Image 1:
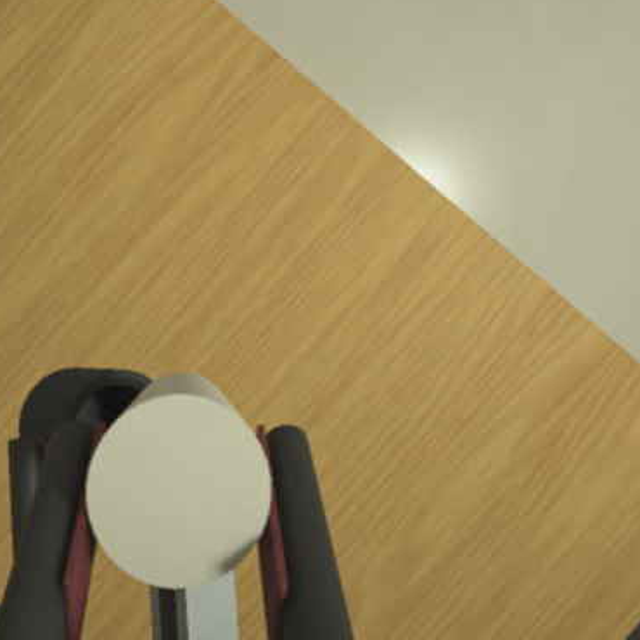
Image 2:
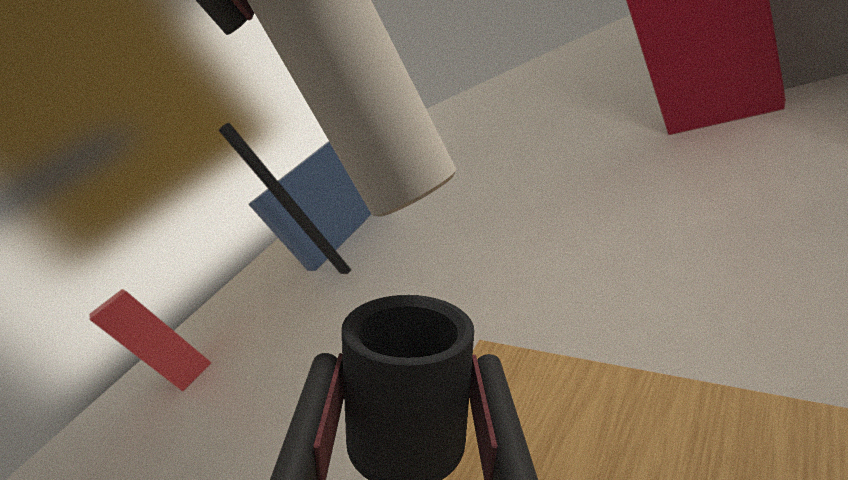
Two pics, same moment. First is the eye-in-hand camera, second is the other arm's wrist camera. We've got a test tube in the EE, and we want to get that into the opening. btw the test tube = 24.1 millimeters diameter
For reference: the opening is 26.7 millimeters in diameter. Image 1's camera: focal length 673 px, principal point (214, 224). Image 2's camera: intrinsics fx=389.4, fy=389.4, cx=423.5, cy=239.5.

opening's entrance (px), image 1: (120, 433)
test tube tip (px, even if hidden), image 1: (181, 423)
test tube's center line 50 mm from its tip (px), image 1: (180, 456)
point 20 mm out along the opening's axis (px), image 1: (152, 441)
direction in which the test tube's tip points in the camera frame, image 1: [-0.04, 0.18, 0.98]
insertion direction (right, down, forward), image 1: [-0.53, 0.16, 0.83]
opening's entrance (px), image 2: (408, 323)
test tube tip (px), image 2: (415, 194)
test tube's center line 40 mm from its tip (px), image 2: (332, 41)
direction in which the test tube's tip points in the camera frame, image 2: [0.47, 0.85, 0.24]
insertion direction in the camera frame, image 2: [-0.03, 0.95, 0.31]
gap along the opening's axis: 33.8 mm
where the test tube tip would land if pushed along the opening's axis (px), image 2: (412, 313)
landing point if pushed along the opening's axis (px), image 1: (122, 412)
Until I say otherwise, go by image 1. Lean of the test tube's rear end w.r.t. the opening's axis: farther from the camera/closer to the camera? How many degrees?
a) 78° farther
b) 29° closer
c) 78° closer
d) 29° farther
b
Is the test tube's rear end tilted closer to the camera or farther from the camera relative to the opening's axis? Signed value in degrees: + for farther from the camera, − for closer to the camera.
-29
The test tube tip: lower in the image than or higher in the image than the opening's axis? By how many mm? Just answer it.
higher, 5.5 mm
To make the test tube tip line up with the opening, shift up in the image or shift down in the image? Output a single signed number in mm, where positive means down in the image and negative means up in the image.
5.5
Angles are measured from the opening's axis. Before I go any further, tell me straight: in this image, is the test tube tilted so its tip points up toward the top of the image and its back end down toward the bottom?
Yes
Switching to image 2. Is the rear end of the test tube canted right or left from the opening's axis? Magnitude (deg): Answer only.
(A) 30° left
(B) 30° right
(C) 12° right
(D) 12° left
A
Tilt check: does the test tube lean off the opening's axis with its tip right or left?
right
